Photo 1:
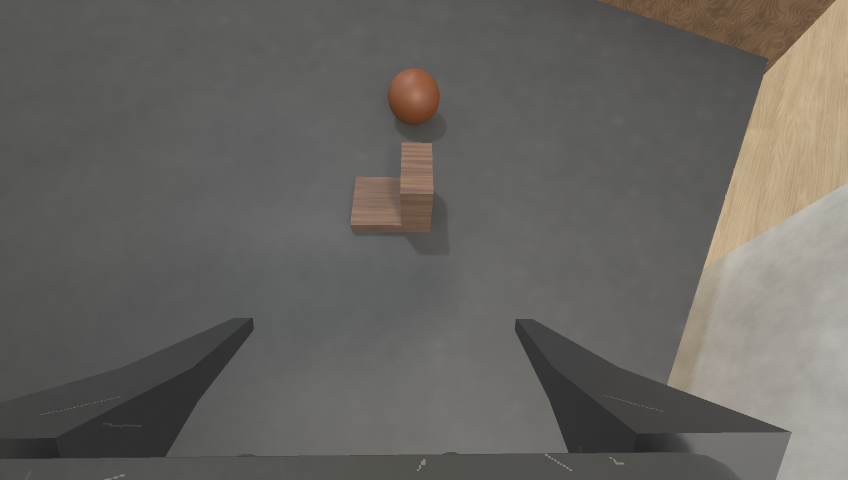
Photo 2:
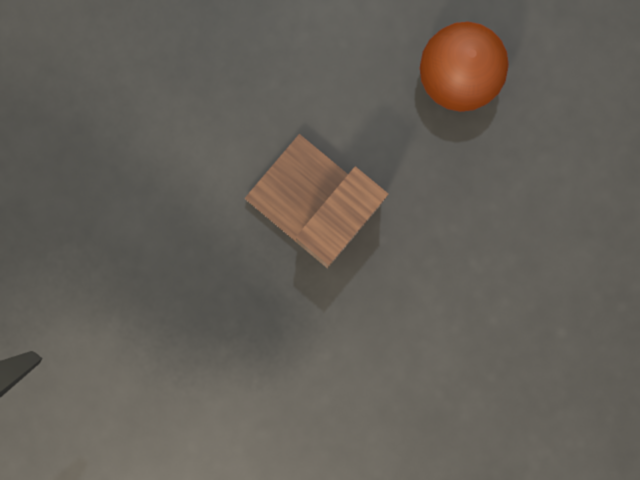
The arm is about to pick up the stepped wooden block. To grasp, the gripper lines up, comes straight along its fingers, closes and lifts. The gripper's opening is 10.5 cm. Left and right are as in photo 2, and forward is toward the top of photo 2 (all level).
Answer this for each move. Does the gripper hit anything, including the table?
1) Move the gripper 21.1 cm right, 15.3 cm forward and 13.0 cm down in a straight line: Yes
